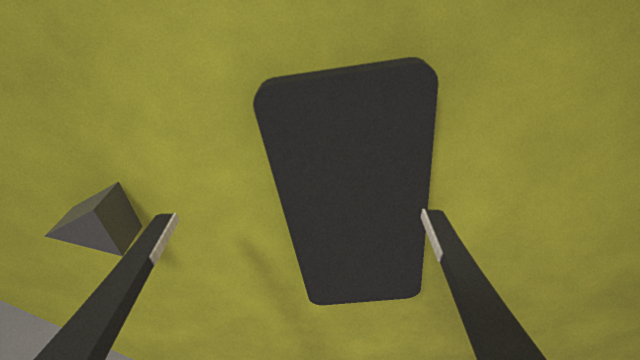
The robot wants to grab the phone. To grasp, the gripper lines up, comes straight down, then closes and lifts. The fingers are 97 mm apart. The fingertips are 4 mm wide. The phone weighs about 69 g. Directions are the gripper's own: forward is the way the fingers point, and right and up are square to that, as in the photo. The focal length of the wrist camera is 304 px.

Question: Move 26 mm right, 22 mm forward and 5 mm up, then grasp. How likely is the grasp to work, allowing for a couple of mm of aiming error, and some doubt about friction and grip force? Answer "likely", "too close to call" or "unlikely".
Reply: too close to call

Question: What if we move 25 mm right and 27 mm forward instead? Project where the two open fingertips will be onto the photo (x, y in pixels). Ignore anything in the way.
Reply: (251, 176) and (459, 173)

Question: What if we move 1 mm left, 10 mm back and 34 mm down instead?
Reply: (188, 288) and (410, 286)

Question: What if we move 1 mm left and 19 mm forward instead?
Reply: (192, 187) and (408, 184)
